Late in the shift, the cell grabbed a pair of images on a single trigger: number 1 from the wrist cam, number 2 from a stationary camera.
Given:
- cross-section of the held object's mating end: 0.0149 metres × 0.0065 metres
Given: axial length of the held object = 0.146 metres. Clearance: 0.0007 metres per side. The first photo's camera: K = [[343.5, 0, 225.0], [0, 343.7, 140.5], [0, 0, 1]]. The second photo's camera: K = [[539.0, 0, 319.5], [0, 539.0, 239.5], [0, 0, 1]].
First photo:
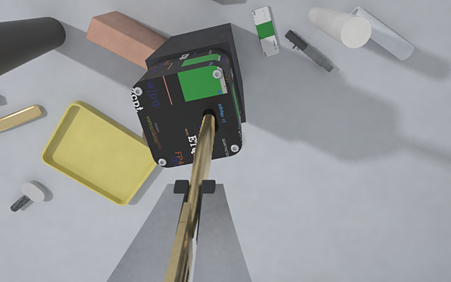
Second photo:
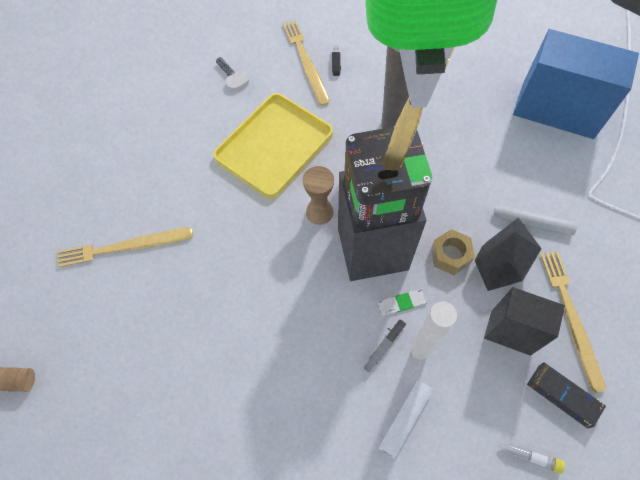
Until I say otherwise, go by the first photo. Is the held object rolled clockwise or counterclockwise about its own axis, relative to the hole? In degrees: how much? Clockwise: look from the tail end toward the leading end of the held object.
Clockwise, 12.6°
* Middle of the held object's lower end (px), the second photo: (390,168)
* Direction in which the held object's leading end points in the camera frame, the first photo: [0.01, -0.33, 0.94]
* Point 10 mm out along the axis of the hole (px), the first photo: (209,127)
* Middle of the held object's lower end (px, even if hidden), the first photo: (209,124)
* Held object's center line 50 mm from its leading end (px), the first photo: (203,156)
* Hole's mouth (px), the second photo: (388,174)

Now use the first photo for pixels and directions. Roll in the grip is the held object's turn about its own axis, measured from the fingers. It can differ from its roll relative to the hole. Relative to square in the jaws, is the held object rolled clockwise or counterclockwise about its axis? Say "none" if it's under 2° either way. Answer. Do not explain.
none
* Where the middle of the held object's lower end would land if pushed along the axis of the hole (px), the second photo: (389,173)
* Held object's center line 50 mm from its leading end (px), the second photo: (405,128)
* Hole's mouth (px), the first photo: (210,121)
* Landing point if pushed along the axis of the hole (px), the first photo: (210,119)

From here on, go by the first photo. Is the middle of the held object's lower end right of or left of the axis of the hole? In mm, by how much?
Left, 0.5 mm

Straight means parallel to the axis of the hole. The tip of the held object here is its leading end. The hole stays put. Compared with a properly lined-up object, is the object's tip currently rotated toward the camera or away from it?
The tip is rotated 5.9° away from the camera.

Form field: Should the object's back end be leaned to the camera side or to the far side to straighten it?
The back end should be leaned 5.9° to the far side.
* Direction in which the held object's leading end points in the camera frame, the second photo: [-0.08, 0.41, 0.91]
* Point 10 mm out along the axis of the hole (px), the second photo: (389,167)
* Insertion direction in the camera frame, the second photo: [0.02, 0.42, 0.91]

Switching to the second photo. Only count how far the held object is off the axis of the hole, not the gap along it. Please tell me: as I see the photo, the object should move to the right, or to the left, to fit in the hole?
To the left

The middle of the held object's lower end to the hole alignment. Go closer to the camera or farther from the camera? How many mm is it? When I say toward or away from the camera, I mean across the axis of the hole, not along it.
Closer, 0.5 mm
